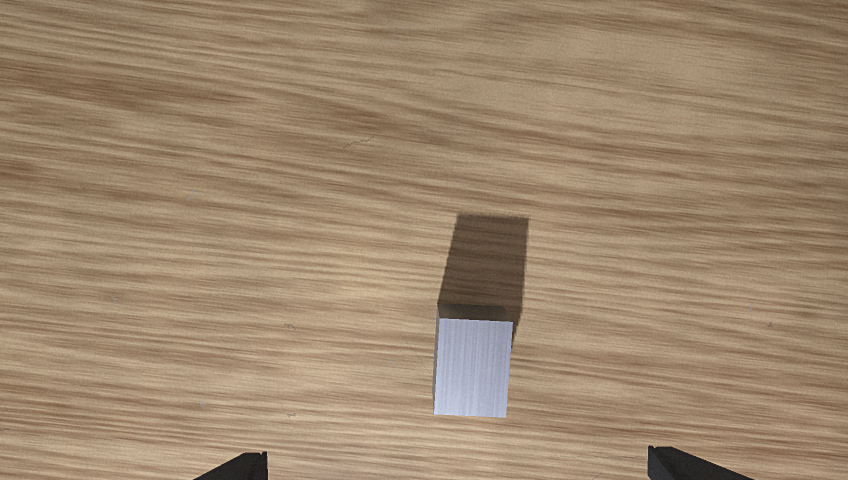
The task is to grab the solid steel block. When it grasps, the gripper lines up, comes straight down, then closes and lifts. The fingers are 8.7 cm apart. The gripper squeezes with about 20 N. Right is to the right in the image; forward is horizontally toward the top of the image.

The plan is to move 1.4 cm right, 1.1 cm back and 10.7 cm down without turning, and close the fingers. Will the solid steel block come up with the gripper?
Yes
